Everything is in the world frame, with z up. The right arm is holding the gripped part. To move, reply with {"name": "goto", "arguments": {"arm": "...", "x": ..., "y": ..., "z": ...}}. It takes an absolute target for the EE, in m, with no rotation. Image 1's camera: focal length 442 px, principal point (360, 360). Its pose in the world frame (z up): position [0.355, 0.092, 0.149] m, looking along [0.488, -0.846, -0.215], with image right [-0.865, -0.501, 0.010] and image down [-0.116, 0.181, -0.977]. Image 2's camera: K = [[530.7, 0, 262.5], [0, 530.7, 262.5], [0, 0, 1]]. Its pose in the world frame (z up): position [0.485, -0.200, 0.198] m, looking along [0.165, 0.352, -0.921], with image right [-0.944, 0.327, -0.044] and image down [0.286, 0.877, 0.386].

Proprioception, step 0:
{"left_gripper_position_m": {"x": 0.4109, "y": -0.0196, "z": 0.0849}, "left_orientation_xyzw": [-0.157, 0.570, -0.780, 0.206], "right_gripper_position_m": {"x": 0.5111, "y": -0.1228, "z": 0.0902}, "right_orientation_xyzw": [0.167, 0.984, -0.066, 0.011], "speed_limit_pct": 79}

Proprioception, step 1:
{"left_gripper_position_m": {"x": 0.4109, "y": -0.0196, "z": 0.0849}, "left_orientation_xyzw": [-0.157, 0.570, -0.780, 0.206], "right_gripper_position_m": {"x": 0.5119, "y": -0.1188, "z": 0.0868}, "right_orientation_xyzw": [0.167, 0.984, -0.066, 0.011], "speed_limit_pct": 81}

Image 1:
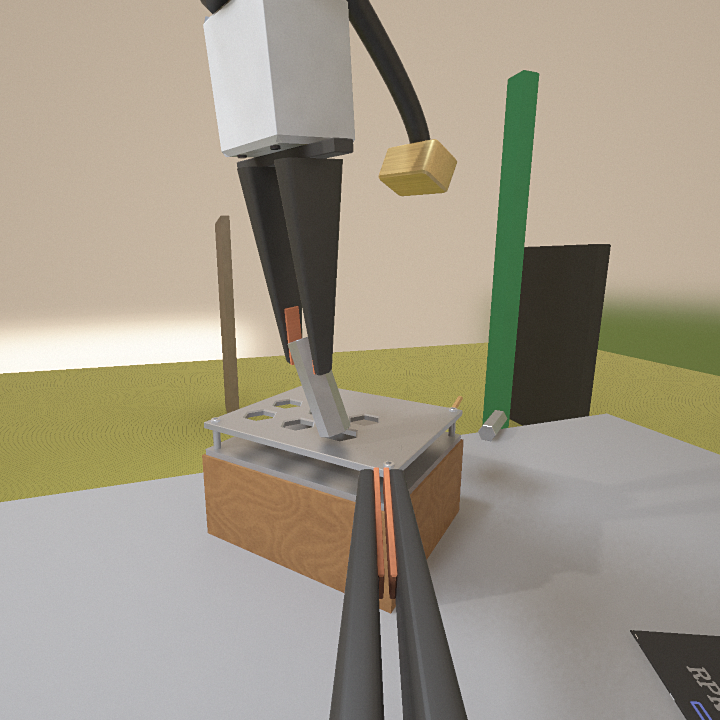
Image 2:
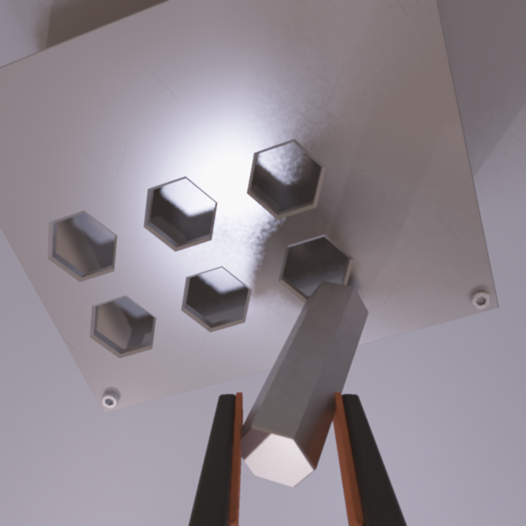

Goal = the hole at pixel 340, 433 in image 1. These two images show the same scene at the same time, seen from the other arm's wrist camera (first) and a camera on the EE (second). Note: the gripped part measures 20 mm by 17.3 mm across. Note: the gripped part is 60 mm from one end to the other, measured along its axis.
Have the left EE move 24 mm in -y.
{"name": "goto", "arguments": {"arm": "left", "x": 0.4109, "y": -0.0436, "z": 0.0849}}
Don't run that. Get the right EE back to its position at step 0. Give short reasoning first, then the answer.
Now at {"x": 0.5119, "y": -0.1188, "z": 0.0868}
Move by {"x": -0.0008, "y": -0.0040, "z": 0.0034}
x: 0.5119 - 0.0008 = 0.5111
y: -0.1188 - 0.0040 = -0.1228
z: 0.0868 + 0.0034 = 0.0902
Answer: {"name": "goto", "arguments": {"arm": "right", "x": 0.5111, "y": -0.1228, "z": 0.0902}}
